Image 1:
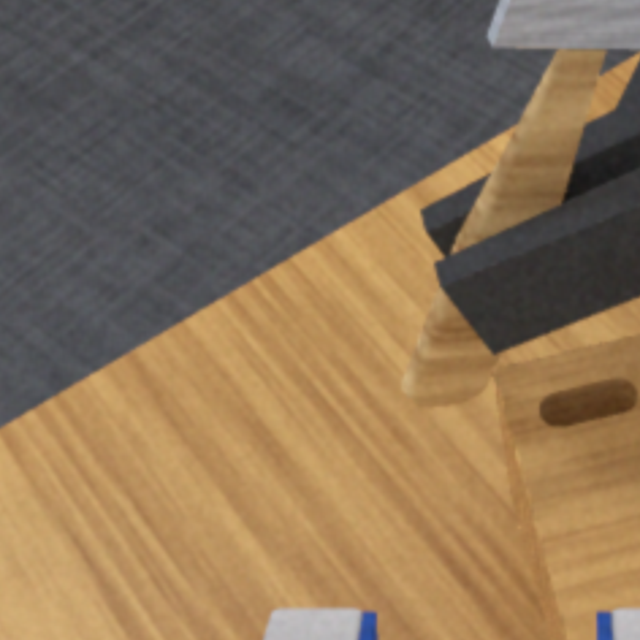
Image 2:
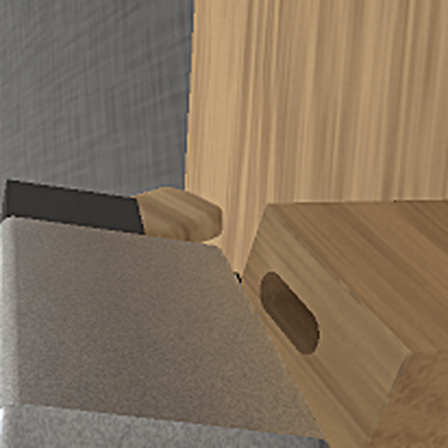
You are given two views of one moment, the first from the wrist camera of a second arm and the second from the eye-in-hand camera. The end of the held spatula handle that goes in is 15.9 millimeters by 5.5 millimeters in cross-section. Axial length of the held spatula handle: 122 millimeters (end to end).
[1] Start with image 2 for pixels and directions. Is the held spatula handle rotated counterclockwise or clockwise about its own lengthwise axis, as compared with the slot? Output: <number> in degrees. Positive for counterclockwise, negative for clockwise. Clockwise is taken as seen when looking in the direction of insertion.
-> 6
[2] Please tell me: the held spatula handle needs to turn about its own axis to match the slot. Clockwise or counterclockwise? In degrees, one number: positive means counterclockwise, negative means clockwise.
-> -6
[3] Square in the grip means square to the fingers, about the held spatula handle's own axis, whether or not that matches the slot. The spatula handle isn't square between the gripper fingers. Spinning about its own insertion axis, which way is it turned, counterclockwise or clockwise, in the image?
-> counterclockwise
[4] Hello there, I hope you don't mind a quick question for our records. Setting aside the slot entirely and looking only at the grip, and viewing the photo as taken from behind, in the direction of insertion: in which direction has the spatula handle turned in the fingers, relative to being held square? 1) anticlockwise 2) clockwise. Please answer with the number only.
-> 1
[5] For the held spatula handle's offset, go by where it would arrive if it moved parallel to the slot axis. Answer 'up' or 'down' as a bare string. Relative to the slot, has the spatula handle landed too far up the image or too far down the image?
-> up
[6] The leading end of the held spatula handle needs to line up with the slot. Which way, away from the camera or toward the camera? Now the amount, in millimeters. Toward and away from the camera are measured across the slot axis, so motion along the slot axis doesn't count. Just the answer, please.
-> 18.1 mm toward
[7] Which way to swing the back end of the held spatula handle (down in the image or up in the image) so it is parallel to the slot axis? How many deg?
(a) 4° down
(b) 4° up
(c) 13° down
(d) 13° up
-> d
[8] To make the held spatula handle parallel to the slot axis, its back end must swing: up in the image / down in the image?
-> up
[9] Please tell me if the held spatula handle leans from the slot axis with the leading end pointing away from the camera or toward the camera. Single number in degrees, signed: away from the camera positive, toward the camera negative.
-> 18
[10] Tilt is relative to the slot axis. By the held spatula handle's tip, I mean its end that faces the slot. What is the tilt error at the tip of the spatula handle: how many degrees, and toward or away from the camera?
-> 18° away from the camera
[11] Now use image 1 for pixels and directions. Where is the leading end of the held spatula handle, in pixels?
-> (438, 399)
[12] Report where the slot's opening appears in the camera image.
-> (588, 402)
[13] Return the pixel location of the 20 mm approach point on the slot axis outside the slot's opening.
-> (583, 334)
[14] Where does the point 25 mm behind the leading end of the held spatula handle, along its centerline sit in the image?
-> (476, 307)
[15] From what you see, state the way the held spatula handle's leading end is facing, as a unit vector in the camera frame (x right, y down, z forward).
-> [-0.29, 0.70, 0.66]
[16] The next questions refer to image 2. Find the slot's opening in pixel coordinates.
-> (288, 312)
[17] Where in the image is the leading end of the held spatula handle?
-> (203, 207)
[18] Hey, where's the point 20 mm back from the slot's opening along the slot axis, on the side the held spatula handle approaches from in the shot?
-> (184, 320)
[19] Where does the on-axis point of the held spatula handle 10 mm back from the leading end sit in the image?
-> (167, 219)
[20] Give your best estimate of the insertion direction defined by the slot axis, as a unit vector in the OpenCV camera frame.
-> [0.92, -0.03, 0.38]
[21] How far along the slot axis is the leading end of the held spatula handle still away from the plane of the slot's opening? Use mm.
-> 4.6 mm
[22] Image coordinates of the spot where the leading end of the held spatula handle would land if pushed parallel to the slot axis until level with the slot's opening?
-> (224, 206)
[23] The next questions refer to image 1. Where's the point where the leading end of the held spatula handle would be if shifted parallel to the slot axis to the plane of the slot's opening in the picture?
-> (441, 413)
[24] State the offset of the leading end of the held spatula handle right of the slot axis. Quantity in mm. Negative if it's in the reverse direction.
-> -26.4
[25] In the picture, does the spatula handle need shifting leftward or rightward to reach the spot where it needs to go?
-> It needs shifting rightward.
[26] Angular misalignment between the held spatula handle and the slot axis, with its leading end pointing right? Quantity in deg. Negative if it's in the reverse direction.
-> -21
